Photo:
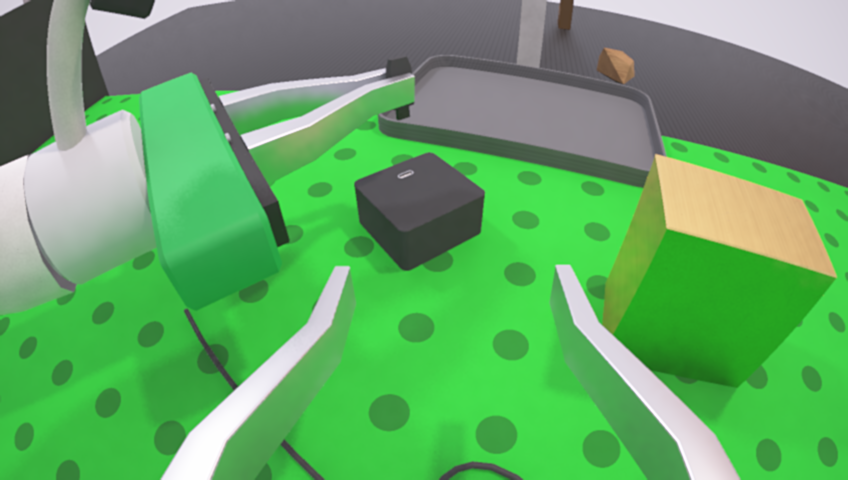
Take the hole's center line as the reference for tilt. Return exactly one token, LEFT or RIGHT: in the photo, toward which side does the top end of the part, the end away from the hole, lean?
LEFT

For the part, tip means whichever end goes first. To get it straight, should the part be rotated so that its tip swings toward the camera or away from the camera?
Away from the camera
